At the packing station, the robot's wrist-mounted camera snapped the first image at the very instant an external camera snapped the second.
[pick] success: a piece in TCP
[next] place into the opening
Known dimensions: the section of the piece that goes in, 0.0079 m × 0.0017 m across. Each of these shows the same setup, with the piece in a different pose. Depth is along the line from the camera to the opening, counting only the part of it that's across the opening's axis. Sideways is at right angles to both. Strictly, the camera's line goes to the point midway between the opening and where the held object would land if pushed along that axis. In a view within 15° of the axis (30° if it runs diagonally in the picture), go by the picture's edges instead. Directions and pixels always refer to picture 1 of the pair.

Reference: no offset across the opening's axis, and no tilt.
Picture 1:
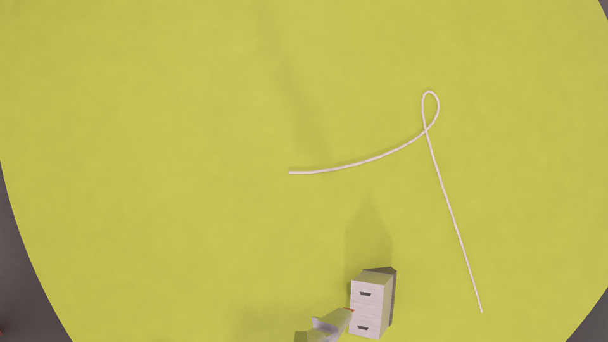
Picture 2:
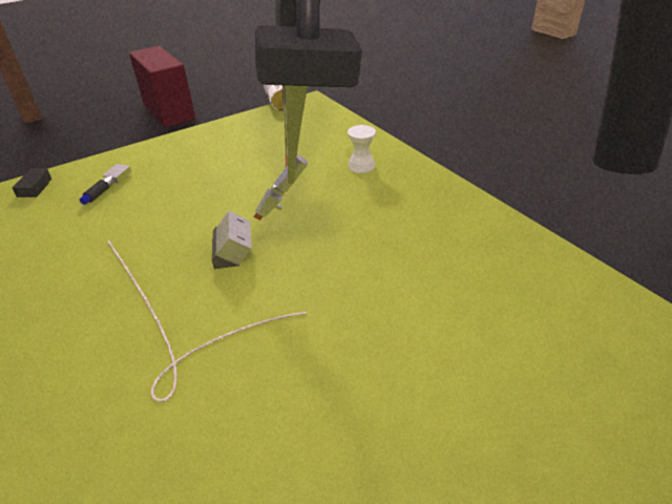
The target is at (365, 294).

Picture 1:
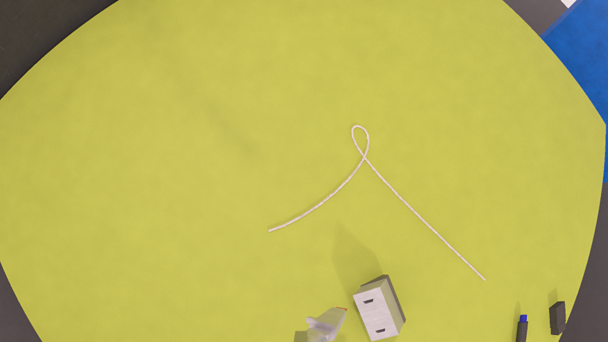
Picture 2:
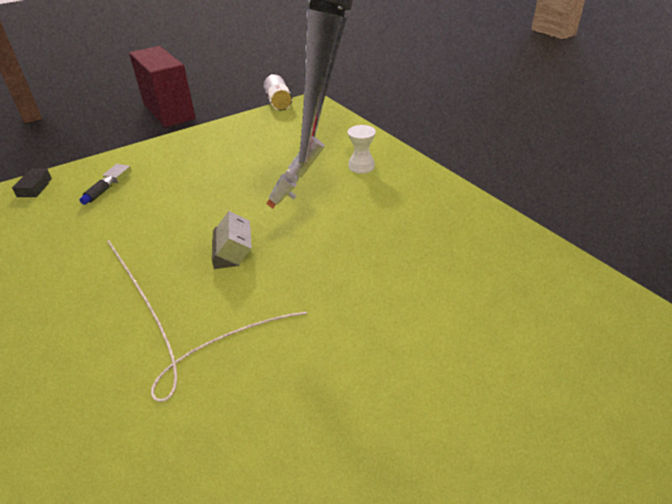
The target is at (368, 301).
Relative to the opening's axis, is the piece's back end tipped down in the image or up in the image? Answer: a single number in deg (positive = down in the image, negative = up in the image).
1.7
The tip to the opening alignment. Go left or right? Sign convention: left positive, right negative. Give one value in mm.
-3.1

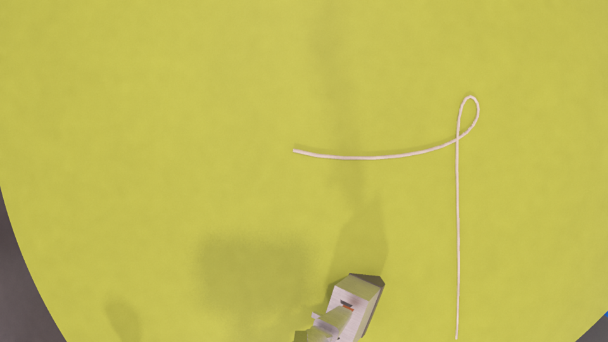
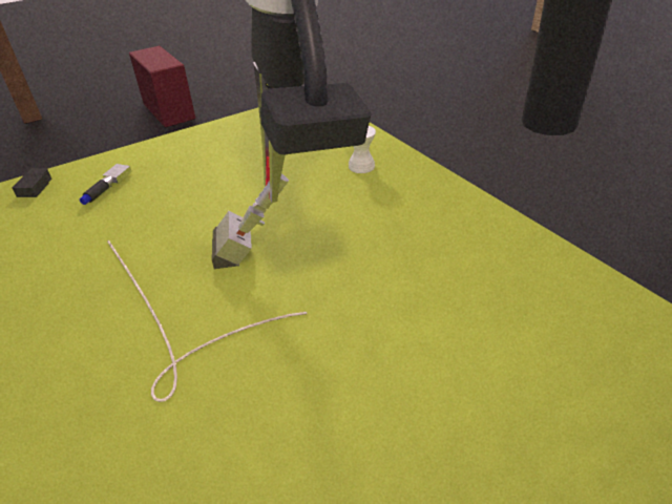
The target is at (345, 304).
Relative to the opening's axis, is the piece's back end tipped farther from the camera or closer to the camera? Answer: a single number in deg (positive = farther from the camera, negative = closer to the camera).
0.5
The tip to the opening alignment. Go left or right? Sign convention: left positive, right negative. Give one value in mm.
3.2

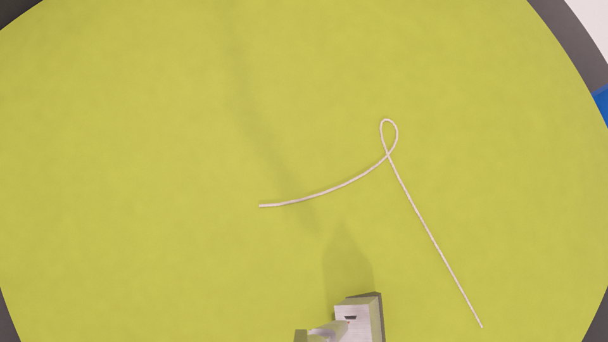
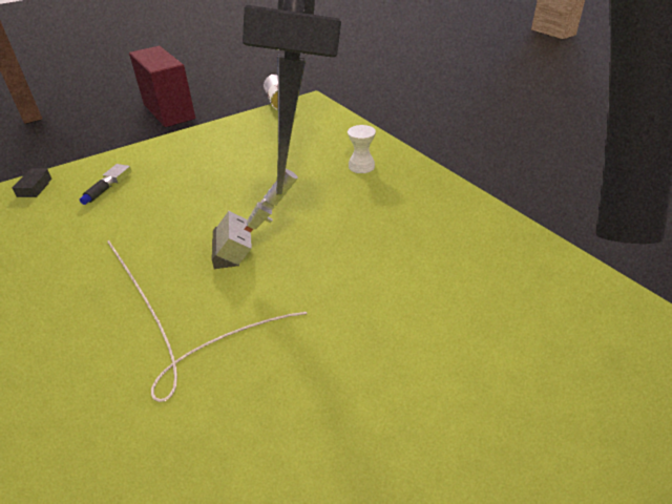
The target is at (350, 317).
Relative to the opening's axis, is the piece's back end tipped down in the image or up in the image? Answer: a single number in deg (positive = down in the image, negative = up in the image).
-0.1
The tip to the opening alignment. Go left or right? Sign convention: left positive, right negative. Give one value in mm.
-0.2

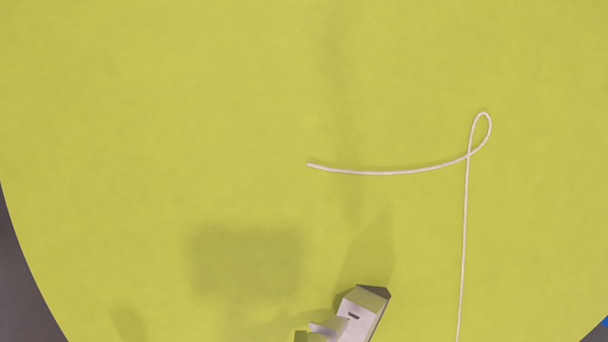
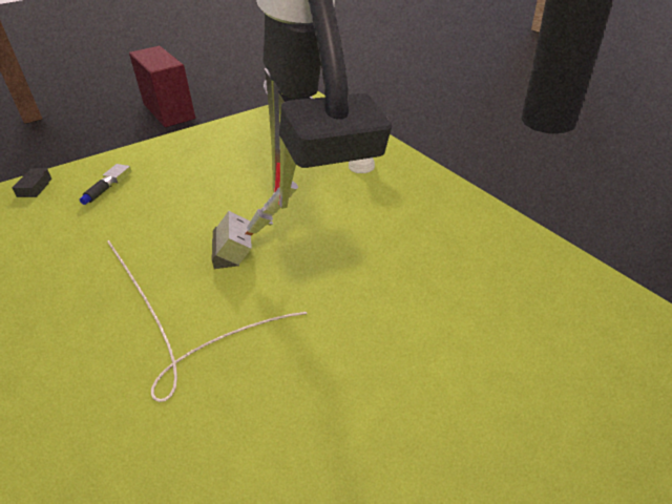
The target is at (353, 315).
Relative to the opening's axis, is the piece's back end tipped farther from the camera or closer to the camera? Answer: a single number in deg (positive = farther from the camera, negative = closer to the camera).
-7.6
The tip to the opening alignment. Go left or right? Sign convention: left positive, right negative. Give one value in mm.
-3.1

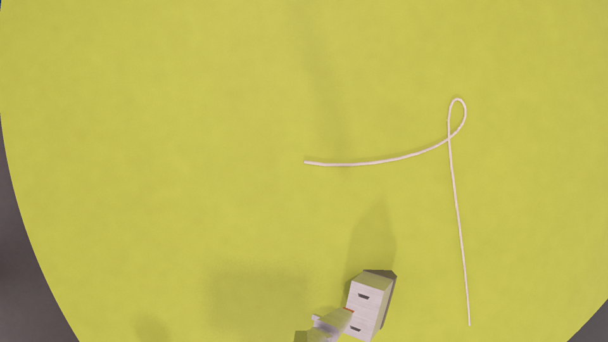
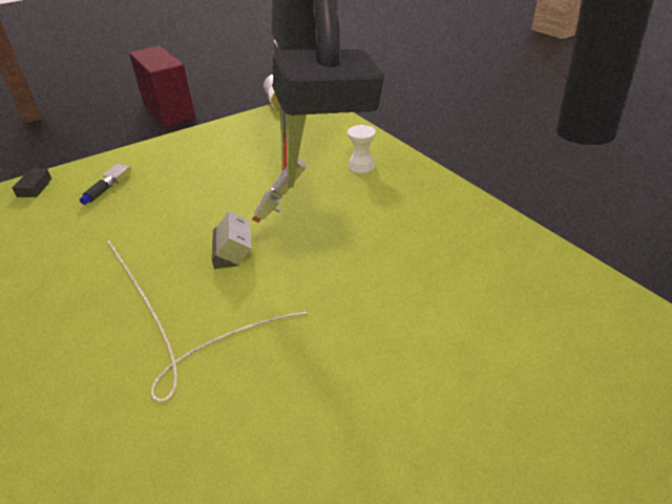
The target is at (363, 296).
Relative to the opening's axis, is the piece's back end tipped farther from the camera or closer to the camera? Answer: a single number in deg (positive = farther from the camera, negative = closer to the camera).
-0.2
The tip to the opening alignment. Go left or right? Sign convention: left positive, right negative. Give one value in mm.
-0.3
